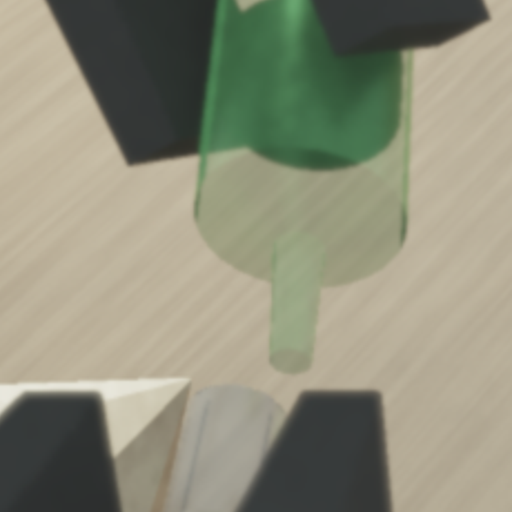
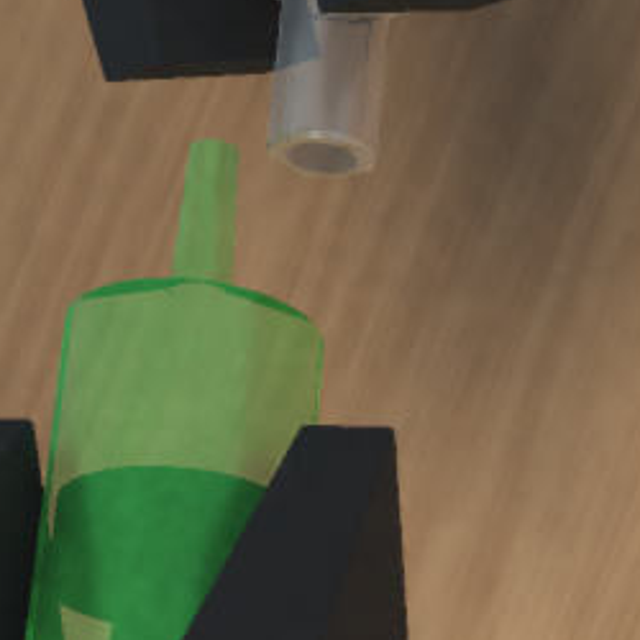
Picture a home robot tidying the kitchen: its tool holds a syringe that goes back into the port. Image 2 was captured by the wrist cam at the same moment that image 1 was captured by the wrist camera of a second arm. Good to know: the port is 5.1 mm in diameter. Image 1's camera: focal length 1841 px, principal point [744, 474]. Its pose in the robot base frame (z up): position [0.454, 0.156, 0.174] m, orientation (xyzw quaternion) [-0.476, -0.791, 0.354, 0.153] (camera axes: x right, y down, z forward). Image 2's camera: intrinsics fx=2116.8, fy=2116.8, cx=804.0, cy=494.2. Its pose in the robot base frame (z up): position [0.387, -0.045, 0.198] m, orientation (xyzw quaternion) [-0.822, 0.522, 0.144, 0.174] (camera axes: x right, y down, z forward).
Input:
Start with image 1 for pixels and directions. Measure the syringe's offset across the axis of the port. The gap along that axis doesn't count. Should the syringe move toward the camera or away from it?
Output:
away
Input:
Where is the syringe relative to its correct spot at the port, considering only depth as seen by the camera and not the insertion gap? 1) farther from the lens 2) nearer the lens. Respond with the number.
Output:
2
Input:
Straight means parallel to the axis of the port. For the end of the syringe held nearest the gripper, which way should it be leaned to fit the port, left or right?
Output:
right
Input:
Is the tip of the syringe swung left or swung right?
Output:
It's swung right.
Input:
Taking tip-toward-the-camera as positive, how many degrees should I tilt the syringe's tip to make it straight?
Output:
2 degrees
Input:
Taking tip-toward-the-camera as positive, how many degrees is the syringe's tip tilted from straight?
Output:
-2 degrees
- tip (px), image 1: [290, 361]
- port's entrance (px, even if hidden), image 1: [238, 411]
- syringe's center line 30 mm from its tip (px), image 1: [312, 86]
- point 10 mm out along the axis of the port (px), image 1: [258, 318]
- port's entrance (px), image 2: [321, 158]
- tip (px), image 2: [214, 150]
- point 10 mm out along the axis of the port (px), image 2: [309, 287]
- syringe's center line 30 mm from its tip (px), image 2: [175, 547]
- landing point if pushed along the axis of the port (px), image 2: [215, 143]
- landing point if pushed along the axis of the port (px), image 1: [289, 367]
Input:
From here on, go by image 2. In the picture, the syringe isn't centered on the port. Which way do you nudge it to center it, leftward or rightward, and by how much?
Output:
Rightward, 7.4 mm
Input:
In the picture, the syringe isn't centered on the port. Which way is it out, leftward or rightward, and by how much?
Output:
Leftward, 7.4 mm
